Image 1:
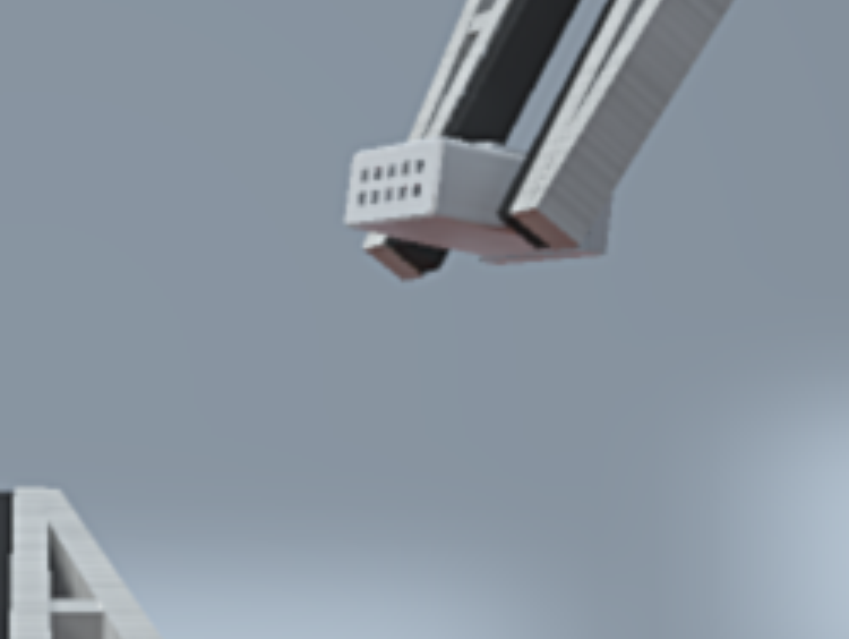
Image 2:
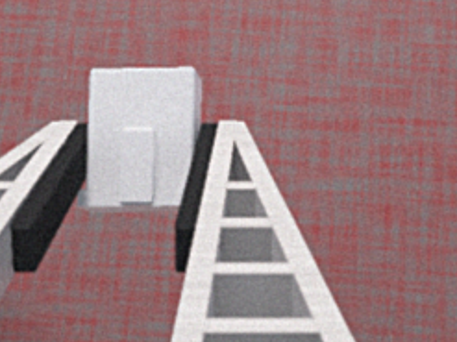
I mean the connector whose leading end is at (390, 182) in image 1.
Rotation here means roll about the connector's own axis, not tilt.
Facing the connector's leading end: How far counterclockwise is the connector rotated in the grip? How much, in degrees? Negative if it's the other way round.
-4
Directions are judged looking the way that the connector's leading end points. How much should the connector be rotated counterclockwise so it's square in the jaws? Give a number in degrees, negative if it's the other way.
-4
